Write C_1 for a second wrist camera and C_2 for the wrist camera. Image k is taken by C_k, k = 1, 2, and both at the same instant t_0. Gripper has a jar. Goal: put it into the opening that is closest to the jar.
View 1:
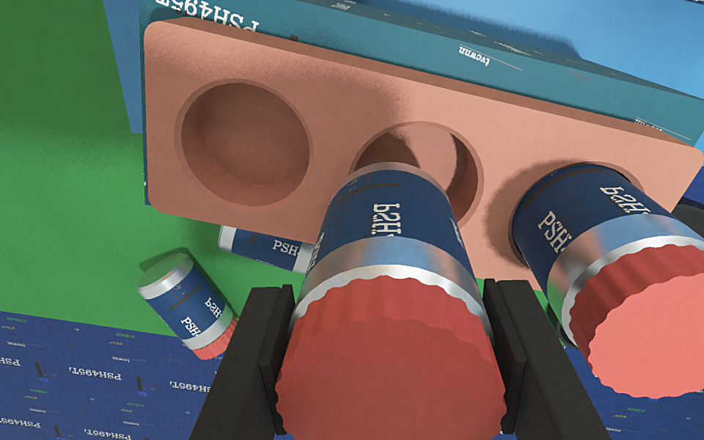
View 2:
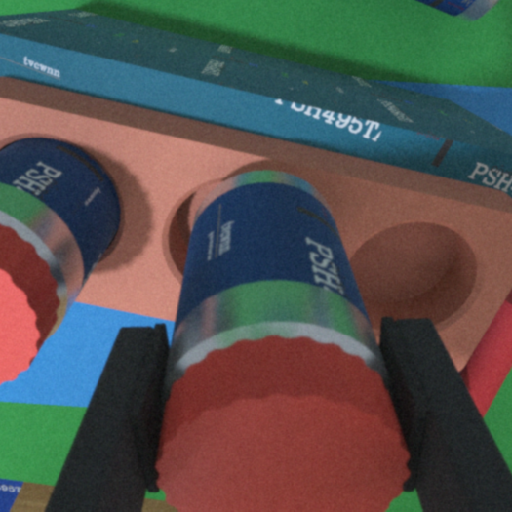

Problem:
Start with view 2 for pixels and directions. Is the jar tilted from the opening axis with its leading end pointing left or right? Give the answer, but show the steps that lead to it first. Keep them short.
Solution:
Leading end at [263, 233]
50 mm back along its center line: [271, 350]
If it were straight, that would be at [264, 339]
The difference has a component of 8.0 px right
At about 4.65 px/mm, that's 8.0 / 4.65 = 1.7 mm
Its rear end leans asin(1.7 / 50) = 2° that way, so its leading end points left
So: left
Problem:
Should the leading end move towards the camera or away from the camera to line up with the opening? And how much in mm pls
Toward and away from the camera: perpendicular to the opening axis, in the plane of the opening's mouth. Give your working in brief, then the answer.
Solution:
View 2: leading end at [263, 233], opening at [234, 246]
View 1: leading end at [389, 219], opening at [414, 188]
Let g be the gap along the axis, d the offset away from view 2's camera, and s the offset to the right in view 2
s ≈ 8.8 mm
In view 2 it looks -4.9 mm out along the axis: 0.48 g + 0.88 d - 0.05 s = -4.9
In view 1 it looks 8.9 mm out along the axis: 0.43 g - 0.87 d - 0.24 s = 8.9
Solving: g = 7.3 mm, d = -9.0 mm
So: away, 9.0 mm
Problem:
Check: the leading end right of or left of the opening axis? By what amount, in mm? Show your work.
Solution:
Leading end at [263, 233], opening at [234, 246]
Gap along the axis ≈ 7.3 mm
Pushed straight in, it lands at [262, 223]
Its miss has a component of 27.0 px right
Scale that way ≈ 3.07 px/mm
Offset = 27.0 / 3.07 = 8.8 mm
So: right, 8.8 mm
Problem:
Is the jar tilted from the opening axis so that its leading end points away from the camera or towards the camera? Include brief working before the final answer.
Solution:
If it were straight, the jar would be seen about 27° from end-on
It's seen about 31° from end-on
Its rear end leans 31 - 27 = 4° away from the camera, so its leading end points towards the camera
So: towards
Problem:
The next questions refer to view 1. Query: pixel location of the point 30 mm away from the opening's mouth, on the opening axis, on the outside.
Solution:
[423, 231]
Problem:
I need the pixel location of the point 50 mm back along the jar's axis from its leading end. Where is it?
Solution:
[388, 307]
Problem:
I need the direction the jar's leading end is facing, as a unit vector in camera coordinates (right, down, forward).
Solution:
[0.07, -0.42, 0.90]
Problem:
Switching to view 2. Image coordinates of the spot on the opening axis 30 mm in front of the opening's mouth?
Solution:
[229, 299]
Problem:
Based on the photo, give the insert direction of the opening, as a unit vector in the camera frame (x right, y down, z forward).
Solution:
[0.04, -0.48, 0.88]
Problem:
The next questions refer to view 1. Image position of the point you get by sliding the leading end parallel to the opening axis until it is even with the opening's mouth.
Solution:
[388, 209]
